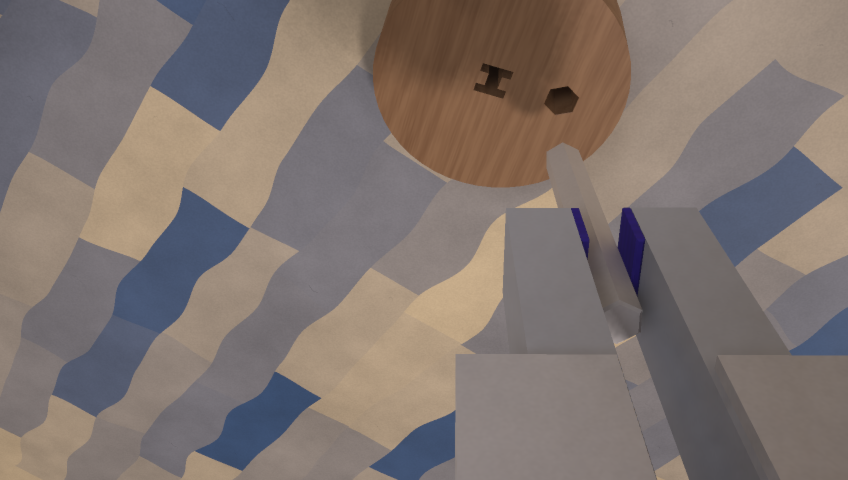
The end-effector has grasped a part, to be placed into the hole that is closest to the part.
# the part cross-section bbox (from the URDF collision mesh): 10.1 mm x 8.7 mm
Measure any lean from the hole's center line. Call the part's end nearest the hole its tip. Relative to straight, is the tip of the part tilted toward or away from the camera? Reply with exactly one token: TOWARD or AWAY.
AWAY
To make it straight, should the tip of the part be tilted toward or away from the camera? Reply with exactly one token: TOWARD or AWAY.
TOWARD
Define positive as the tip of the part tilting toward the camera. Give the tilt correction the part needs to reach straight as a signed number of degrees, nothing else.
12
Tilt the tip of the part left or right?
Right
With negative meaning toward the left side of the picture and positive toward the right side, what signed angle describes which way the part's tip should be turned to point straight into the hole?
+6°
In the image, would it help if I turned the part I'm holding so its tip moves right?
Yes
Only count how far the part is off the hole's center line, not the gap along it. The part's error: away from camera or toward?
Away from the camera.
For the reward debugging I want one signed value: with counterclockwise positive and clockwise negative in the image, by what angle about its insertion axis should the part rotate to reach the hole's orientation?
-20°
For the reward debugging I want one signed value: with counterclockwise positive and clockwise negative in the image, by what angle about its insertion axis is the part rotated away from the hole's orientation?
20°
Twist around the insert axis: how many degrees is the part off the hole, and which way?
20°, counterclockwise
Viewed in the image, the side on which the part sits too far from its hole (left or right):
Left
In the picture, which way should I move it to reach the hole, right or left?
right
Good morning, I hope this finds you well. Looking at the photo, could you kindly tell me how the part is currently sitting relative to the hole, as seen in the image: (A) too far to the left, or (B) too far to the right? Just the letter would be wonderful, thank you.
A
